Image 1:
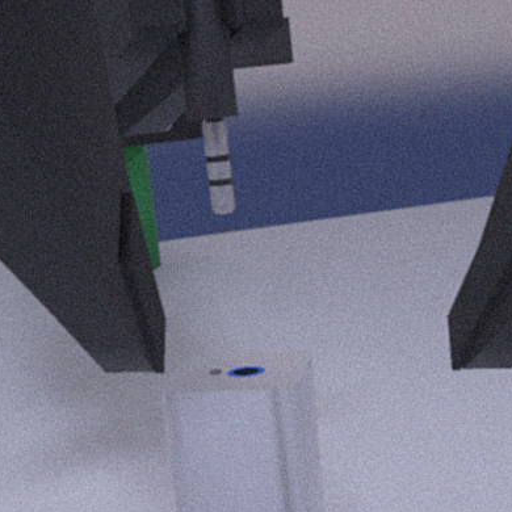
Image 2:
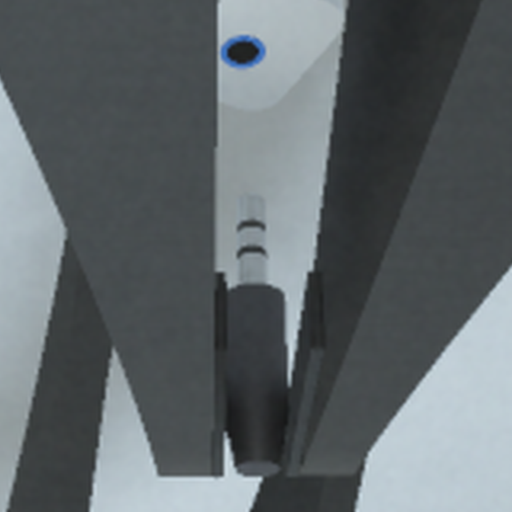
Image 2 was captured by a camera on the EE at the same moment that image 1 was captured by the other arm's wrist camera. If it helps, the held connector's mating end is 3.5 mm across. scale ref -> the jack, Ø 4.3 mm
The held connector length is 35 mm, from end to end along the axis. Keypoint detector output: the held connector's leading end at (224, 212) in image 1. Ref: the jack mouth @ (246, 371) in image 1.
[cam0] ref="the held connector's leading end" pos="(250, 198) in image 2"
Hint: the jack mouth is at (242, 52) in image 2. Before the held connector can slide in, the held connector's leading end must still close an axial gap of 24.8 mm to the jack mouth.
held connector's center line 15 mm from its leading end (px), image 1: (212, 111)
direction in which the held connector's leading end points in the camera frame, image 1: [0.11, 0.95, 0.28]
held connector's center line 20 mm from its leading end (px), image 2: (254, 345)
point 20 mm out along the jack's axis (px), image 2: (248, 179)
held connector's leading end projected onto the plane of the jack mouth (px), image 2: (243, 36)
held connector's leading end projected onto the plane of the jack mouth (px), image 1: (240, 367)

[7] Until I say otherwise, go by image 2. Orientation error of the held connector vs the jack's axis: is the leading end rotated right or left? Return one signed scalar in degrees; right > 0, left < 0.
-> 1

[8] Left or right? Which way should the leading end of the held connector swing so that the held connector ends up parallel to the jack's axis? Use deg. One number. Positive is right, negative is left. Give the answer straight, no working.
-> -1

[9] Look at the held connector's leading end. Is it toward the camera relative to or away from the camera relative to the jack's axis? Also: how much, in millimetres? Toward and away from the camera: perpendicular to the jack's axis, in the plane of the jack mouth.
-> toward, 2.8 mm

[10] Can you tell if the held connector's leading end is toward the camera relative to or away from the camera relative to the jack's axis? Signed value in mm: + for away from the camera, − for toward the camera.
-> -2.8

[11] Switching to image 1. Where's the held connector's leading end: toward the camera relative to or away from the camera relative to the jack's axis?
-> away

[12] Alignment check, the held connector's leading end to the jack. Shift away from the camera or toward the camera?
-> toward

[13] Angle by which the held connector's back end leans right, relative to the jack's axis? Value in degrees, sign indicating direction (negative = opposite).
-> -1
